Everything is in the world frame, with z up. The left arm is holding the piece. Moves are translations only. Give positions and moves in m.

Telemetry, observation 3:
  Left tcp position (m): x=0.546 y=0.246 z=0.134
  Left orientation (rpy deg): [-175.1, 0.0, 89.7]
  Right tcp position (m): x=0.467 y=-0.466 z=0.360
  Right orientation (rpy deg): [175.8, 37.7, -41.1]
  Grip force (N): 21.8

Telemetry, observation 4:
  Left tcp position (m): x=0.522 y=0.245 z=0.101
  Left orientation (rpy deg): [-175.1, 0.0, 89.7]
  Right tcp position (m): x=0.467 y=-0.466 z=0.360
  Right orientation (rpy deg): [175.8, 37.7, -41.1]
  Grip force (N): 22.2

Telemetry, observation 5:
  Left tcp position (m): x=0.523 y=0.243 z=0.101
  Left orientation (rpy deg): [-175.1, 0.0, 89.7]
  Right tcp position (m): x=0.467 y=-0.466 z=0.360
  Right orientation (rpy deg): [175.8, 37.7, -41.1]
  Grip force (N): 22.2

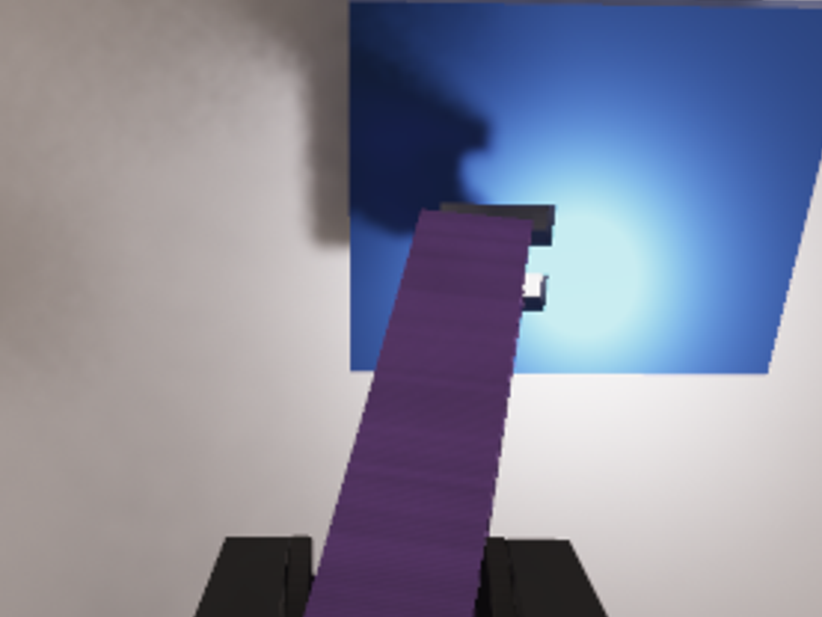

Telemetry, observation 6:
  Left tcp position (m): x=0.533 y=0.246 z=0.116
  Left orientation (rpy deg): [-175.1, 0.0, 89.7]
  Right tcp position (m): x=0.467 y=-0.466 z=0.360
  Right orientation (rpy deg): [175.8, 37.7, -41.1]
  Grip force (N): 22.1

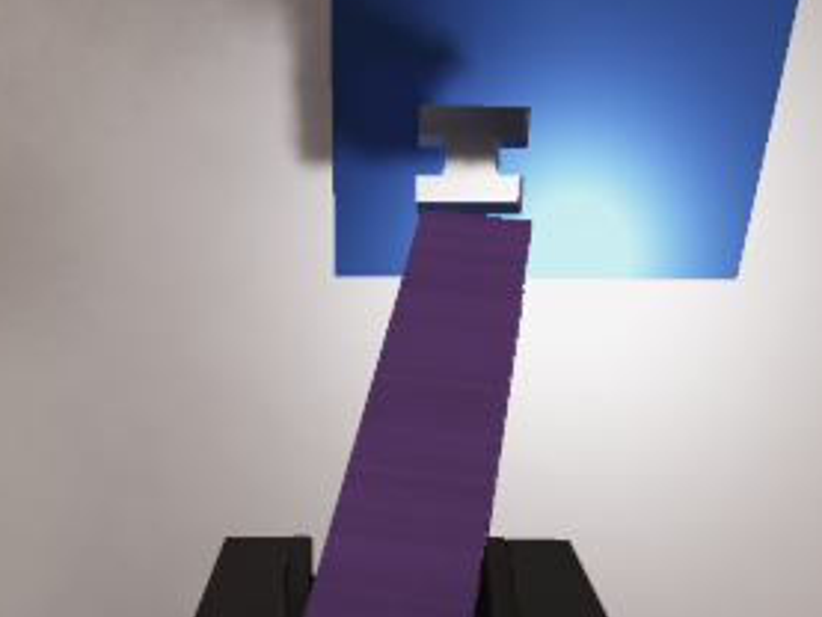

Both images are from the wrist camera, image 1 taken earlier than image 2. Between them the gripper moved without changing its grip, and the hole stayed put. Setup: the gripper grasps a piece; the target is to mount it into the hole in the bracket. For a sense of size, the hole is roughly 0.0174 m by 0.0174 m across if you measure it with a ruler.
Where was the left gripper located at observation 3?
x=0.546 y=0.246 z=0.134
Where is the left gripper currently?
x=0.533 y=0.246 z=0.116
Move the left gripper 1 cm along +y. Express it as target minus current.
x=0.000 y=0.010 z=0.000
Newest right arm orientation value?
[175.8, 37.7, -41.1]
